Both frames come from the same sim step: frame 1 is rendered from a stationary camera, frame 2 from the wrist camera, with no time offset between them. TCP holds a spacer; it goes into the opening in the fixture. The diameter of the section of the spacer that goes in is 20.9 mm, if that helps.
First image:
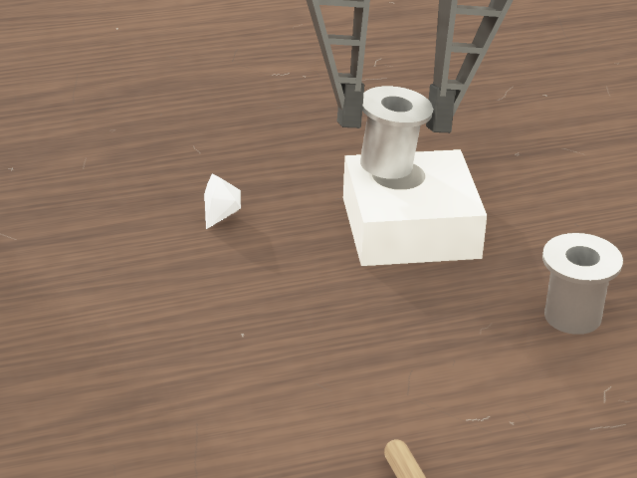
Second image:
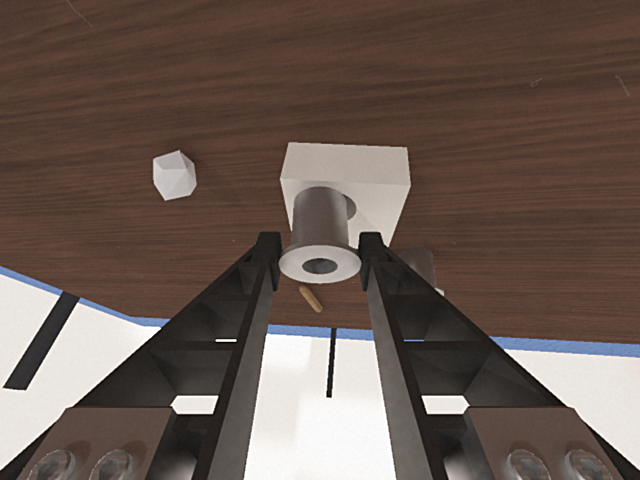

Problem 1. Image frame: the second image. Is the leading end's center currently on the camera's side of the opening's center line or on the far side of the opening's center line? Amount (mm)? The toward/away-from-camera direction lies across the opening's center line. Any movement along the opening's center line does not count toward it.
4 mm to the camera's side
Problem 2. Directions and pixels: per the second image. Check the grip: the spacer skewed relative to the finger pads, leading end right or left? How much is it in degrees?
0.0 degrees
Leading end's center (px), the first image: x=386, y=164
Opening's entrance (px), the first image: x=398, y=174
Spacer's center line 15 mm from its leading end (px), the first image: x=392, y=131
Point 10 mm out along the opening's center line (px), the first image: x=400, y=153
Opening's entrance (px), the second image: x=331, y=208
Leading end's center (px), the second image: x=319, y=204
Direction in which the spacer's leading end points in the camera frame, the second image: [0.00, -0.84, 0.54]
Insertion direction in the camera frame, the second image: [0.10, -0.85, 0.52]
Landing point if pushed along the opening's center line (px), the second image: x=320, y=200
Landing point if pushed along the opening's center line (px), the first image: x=385, y=169
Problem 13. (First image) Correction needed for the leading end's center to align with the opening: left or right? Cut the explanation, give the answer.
Right
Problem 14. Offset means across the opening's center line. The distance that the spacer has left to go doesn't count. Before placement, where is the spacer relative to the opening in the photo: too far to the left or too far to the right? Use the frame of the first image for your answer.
It's too far to the left.
